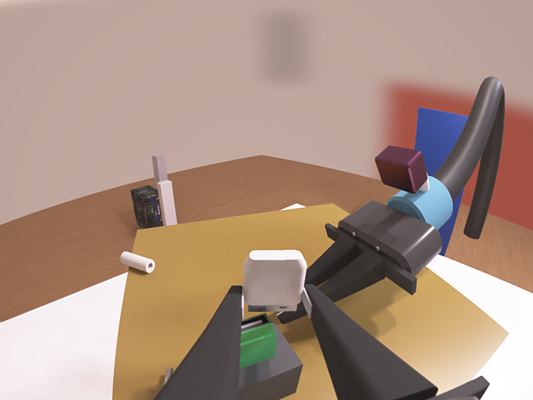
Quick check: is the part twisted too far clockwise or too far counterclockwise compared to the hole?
clockwise

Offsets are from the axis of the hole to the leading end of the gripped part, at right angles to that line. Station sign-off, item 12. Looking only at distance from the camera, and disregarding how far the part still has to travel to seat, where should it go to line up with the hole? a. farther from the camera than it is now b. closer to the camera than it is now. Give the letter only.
b

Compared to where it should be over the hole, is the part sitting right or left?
right

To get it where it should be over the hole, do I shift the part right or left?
left
